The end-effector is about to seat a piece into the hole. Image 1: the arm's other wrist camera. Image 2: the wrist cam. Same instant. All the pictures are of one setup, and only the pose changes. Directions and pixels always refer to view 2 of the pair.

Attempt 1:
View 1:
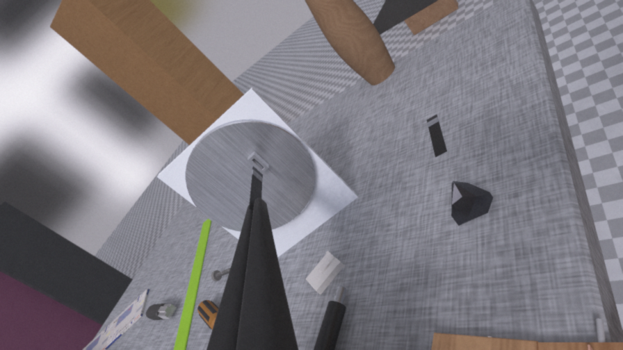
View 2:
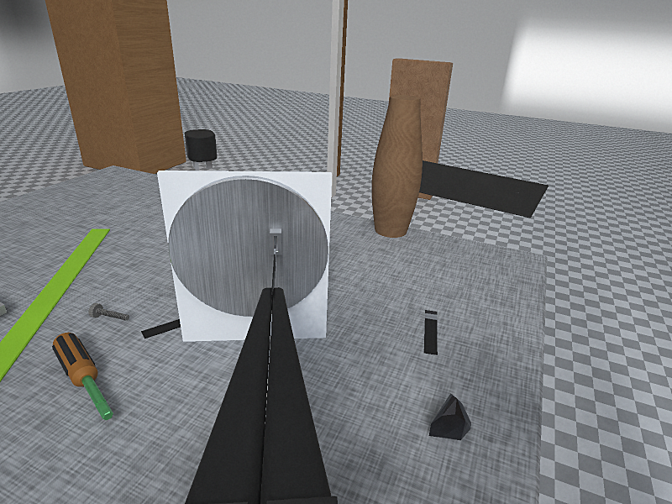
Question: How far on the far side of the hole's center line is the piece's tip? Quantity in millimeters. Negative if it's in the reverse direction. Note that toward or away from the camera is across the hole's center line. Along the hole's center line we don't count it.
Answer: 0
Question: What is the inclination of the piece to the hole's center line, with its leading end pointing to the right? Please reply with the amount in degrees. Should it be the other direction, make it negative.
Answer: 0
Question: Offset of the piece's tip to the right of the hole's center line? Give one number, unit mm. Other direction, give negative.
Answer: 0
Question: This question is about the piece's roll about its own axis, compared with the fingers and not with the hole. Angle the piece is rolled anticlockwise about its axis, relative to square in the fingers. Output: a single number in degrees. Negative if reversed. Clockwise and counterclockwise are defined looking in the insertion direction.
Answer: 0
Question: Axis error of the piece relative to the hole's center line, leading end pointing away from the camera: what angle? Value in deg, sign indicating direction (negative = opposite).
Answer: 0

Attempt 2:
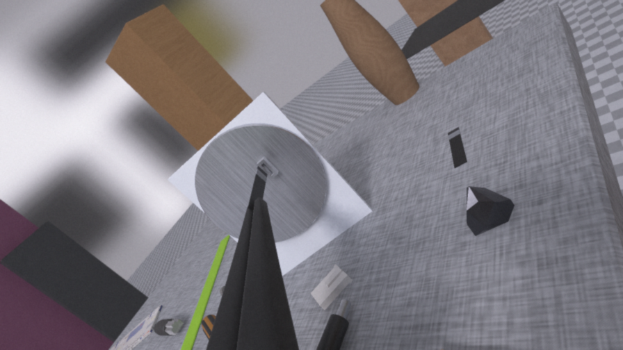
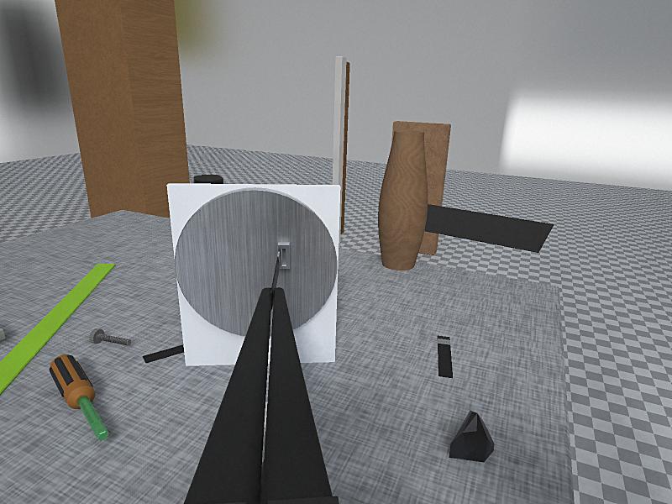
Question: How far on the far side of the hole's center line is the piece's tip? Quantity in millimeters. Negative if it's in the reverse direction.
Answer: -2
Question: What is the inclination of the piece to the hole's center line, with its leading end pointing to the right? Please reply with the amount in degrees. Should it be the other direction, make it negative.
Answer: +2
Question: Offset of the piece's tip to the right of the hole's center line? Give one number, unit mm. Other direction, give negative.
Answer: -2
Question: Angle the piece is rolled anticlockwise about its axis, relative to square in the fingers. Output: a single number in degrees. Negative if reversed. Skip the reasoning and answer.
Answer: +1
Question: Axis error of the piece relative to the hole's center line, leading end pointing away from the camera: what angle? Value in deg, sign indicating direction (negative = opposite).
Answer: -5

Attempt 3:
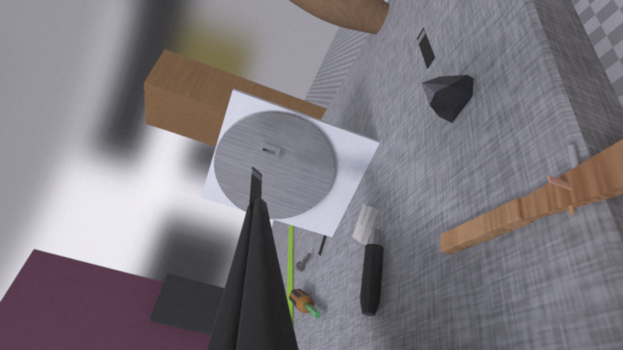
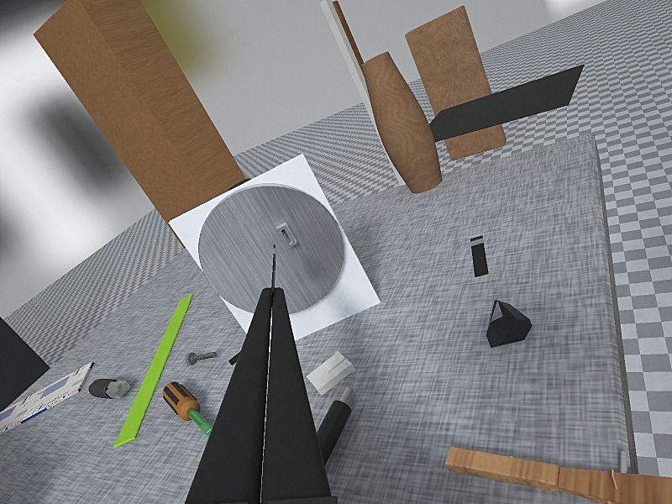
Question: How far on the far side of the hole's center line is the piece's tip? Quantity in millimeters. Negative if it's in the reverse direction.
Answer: -3
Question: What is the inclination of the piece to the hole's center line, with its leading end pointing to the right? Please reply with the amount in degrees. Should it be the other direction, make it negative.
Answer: -3
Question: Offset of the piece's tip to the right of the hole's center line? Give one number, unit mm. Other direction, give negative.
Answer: -5
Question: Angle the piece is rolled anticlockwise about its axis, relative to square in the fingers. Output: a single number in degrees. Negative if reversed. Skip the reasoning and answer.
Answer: +2
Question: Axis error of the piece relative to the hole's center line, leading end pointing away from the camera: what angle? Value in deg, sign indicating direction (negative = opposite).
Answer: -4

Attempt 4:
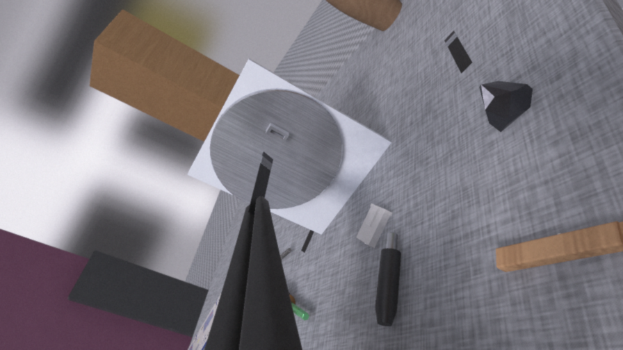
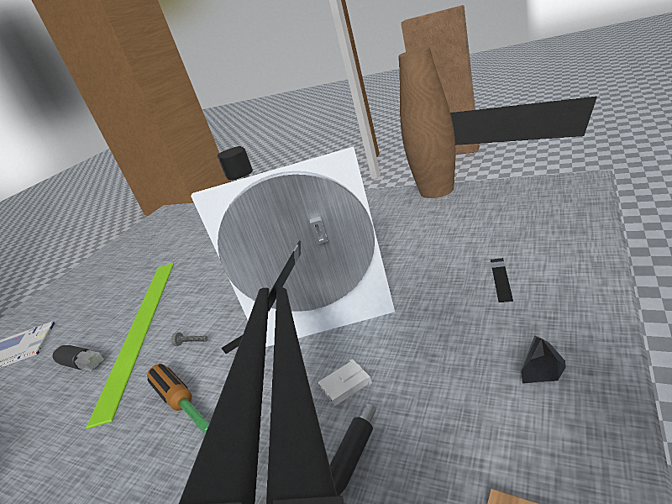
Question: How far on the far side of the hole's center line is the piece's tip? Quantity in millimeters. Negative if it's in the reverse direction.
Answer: +2
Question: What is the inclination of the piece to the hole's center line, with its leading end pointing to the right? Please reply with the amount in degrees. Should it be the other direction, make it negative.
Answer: +19
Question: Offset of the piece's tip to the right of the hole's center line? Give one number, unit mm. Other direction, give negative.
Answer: -11
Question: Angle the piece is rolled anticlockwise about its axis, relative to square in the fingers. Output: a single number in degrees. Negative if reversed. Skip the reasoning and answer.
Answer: +1
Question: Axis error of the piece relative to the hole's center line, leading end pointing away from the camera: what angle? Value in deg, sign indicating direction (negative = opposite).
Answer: -5

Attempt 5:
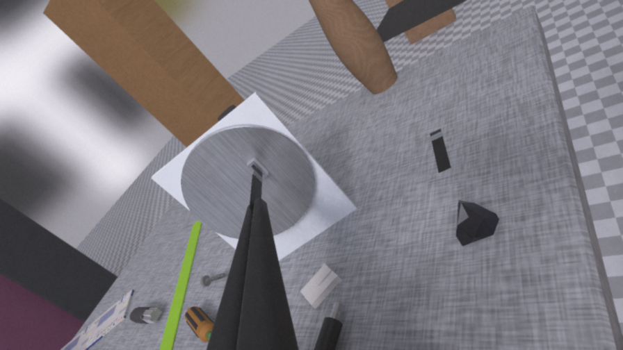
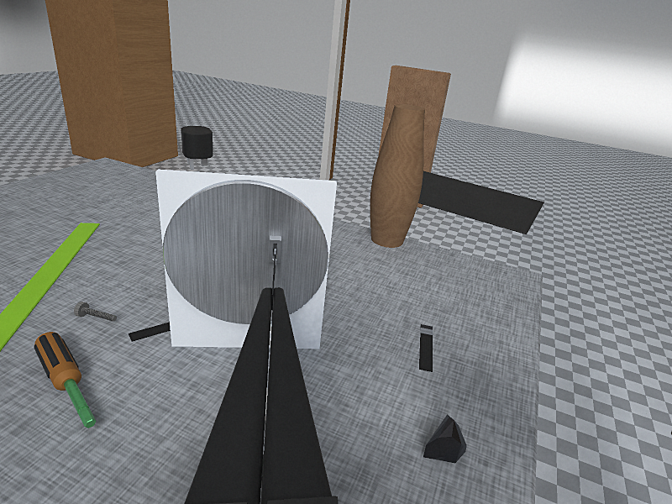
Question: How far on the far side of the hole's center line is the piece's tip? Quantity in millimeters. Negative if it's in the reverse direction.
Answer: 0
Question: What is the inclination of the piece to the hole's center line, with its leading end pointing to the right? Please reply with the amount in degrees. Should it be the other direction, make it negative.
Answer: 0
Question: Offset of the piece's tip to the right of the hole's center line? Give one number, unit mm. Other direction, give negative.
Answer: 0
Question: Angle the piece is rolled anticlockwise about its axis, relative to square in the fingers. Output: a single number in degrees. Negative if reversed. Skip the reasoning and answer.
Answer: -3
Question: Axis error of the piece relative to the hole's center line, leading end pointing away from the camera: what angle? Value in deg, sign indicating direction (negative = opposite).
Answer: 0

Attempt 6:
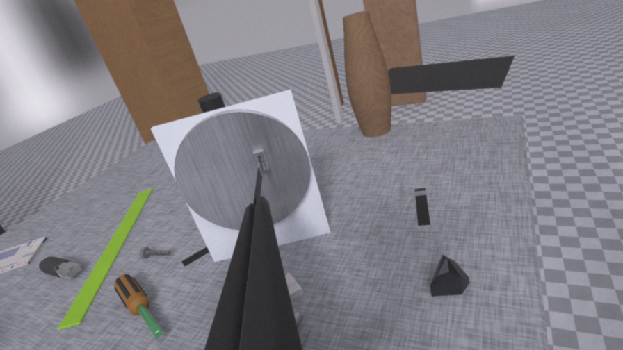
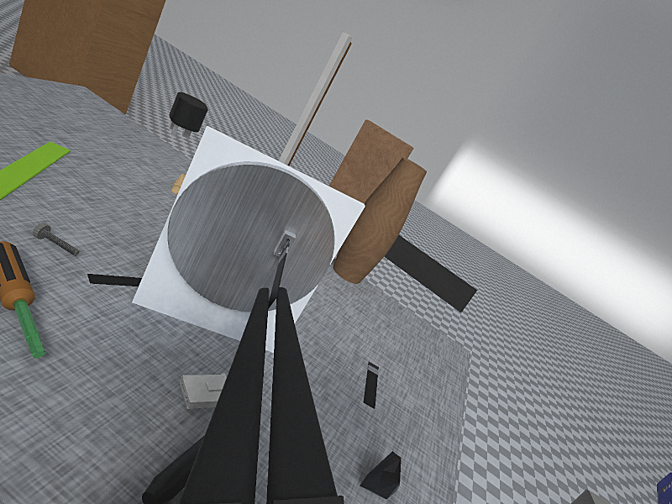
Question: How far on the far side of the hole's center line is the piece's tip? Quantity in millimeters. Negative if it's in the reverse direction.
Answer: 0
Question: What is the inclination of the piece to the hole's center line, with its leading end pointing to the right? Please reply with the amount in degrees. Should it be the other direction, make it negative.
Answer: +8
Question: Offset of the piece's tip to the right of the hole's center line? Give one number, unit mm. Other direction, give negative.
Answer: 0
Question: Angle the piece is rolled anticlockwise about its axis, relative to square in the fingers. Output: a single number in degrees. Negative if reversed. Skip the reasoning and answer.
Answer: -30
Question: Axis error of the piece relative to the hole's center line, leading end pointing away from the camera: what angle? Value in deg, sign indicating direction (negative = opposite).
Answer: -5
